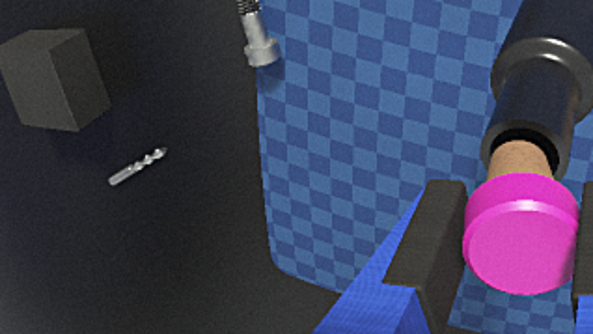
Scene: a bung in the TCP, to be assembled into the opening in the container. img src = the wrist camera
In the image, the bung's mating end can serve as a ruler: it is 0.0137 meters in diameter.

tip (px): (518, 165)
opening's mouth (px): (524, 157)
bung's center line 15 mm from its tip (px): (521, 208)
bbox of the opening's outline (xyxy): [489, 127, 559, 184]
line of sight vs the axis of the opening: 36 degrees
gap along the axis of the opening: 5.4 mm
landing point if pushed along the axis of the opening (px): (523, 150)
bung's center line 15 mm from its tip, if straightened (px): (505, 214)

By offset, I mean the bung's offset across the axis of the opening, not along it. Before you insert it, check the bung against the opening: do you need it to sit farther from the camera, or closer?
Farther

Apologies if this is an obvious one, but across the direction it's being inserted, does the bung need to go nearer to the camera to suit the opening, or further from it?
further

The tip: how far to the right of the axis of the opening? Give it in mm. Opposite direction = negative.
-0.6

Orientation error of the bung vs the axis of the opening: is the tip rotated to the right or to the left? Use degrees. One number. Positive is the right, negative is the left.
-9

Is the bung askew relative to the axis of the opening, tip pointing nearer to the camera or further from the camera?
further

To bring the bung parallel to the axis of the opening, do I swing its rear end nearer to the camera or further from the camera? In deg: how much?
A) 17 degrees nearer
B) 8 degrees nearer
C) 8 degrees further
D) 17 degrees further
C
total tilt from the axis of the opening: 12 degrees
